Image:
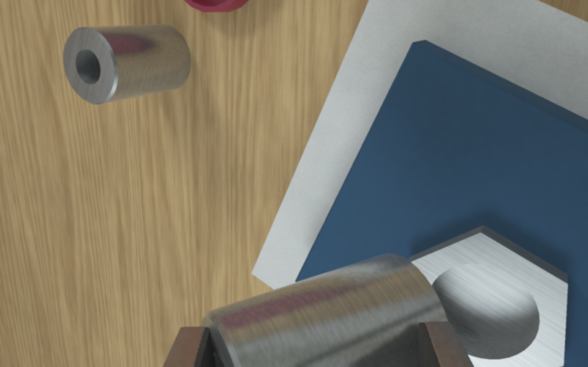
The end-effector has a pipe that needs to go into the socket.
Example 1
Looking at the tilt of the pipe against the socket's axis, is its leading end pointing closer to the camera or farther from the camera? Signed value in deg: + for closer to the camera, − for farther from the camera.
13

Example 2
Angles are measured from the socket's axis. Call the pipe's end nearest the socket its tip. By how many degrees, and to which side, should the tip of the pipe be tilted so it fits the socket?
33° to the left

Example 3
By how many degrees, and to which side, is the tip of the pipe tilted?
33° to the right

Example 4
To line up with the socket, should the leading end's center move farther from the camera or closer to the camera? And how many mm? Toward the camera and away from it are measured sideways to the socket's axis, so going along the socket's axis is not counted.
Farther, 11.6 mm

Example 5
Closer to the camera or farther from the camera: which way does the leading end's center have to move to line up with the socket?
Farther

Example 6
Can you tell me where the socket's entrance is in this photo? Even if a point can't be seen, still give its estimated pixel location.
[480, 312]

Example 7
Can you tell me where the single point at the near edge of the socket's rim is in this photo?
[500, 269]

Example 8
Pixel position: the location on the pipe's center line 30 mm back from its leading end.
[302, 356]

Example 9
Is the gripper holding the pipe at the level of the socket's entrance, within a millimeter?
No

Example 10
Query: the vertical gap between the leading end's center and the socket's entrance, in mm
35.8 mm

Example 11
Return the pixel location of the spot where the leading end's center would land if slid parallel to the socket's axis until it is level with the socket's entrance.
[436, 258]
